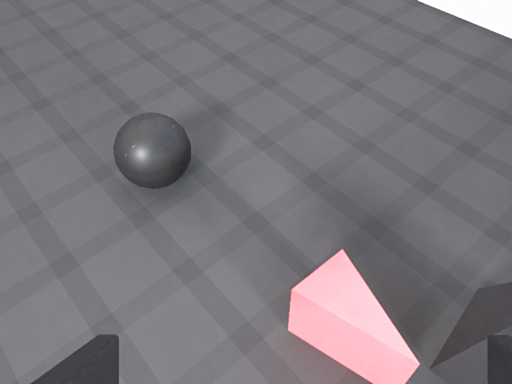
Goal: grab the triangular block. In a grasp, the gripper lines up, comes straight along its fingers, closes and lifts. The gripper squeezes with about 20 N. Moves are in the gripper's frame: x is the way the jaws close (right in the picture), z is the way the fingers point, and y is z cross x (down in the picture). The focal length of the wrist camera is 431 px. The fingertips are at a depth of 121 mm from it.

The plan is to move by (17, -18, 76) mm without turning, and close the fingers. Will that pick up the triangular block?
Yes.
